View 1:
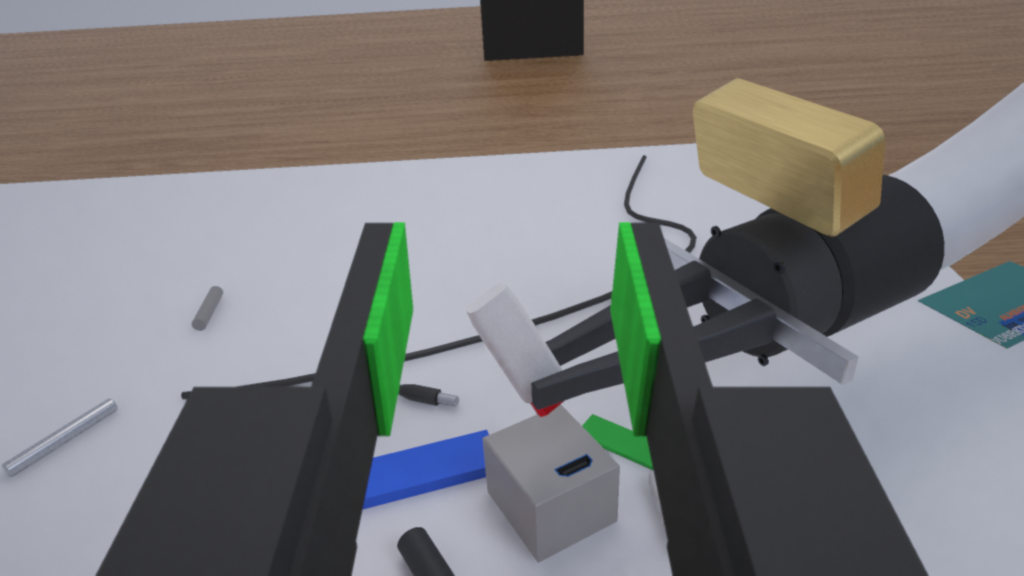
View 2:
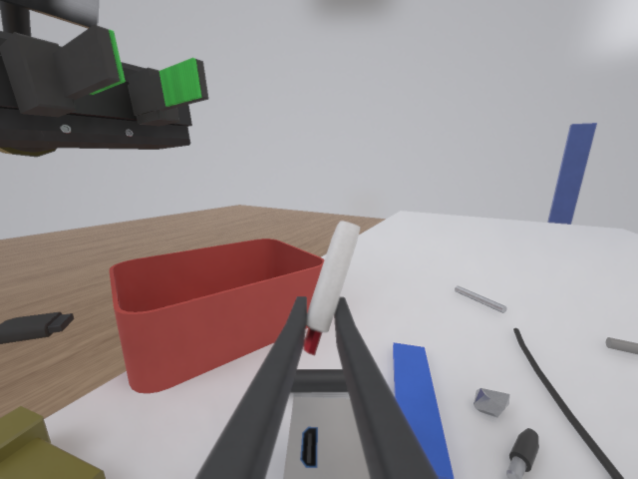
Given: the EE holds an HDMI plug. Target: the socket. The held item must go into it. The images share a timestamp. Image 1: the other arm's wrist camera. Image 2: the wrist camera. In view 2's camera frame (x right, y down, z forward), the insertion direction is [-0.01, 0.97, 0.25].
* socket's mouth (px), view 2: [309, 445]
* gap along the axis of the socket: 37.1 mm
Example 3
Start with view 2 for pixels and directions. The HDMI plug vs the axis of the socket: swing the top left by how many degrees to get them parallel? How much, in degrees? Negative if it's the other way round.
+18.3
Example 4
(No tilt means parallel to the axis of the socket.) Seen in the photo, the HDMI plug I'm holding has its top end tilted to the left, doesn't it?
No
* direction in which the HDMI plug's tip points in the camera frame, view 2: [-0.31, 0.94, -0.10]
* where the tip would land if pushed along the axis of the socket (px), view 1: [556, 477]
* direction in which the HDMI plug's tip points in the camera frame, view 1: [0.48, 0.78, 0.39]
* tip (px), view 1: [555, 405]
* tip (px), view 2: [308, 348]
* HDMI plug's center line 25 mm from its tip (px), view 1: [522, 353]
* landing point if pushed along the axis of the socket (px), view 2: [308, 424]
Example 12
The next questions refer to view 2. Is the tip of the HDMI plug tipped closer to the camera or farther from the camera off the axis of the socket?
closer
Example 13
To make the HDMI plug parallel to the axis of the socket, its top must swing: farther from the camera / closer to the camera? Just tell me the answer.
closer
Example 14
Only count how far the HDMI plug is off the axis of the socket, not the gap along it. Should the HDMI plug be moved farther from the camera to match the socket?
No
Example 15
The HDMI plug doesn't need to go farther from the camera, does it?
No, it doesn't.
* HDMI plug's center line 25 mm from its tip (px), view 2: [328, 285]
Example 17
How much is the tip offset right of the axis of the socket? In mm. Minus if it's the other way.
-0.4
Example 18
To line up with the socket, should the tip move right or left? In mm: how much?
0.4 mm right
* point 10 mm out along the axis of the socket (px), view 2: [309, 425]
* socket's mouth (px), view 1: [575, 466]
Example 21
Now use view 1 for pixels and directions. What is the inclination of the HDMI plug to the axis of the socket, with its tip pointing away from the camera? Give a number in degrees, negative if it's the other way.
-4.4
